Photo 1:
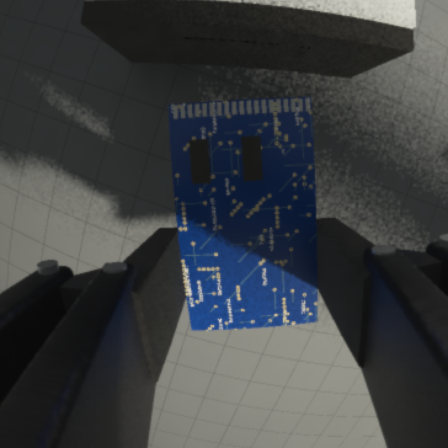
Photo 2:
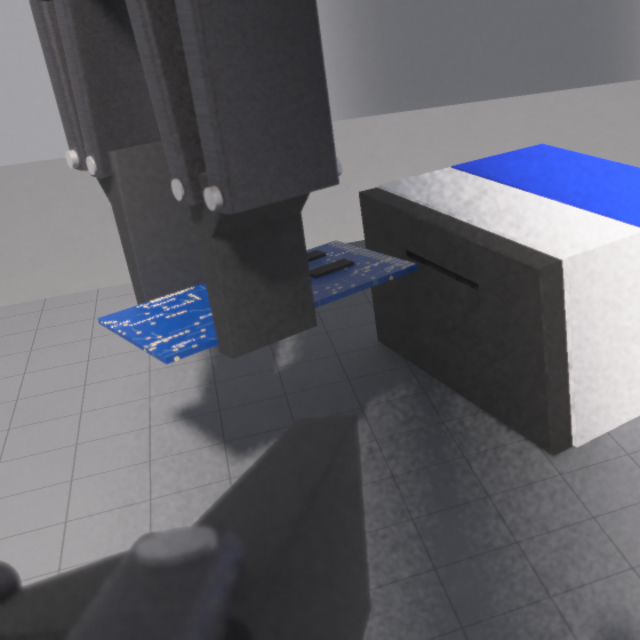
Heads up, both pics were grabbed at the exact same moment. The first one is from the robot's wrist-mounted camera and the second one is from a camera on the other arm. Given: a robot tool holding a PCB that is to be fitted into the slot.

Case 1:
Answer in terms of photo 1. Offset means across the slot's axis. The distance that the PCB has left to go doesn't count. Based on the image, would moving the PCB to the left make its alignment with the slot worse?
Yes
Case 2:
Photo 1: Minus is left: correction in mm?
1.2 mm
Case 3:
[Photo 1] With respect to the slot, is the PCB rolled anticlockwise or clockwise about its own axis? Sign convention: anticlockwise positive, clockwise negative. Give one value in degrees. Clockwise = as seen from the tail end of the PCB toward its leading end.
3
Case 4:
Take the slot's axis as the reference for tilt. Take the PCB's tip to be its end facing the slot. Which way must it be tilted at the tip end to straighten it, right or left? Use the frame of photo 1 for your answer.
right
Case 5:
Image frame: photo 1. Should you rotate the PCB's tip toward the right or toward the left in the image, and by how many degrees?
Toward the right, 7°
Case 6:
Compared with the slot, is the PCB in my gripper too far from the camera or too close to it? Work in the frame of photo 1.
It's too close to the camera.
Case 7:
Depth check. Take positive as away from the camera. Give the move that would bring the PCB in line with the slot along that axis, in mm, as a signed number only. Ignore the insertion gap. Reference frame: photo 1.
+10.0
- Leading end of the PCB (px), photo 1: [239, 99]
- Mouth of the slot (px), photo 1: [248, 41]
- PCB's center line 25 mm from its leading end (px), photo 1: [244, 191]
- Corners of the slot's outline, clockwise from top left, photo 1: [183, 37], [312, 47], [310, 49], [184, 39]
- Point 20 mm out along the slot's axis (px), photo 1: [243, 105]
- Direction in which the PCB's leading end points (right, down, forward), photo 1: [-0.05, -1.00, -0.07]
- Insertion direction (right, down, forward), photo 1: [0.06, -1.00, -0.06]
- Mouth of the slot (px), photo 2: [440, 269]
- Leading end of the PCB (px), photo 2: [375, 253]
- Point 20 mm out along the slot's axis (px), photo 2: [380, 288]
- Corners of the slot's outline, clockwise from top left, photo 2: [406, 249], [478, 284], [479, 291], [406, 256]
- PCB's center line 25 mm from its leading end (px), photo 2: [296, 281]
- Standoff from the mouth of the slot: 1.94 cm
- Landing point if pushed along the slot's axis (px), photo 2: [434, 236]
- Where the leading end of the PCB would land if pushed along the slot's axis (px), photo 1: [244, 31]
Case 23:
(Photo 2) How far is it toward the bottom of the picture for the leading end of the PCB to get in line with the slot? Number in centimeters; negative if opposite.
0.98
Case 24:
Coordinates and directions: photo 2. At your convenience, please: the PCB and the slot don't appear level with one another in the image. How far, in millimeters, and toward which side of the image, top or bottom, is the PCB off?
Toward the top, 9.8 mm
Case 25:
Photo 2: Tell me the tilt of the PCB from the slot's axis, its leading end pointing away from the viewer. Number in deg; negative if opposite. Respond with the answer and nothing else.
6
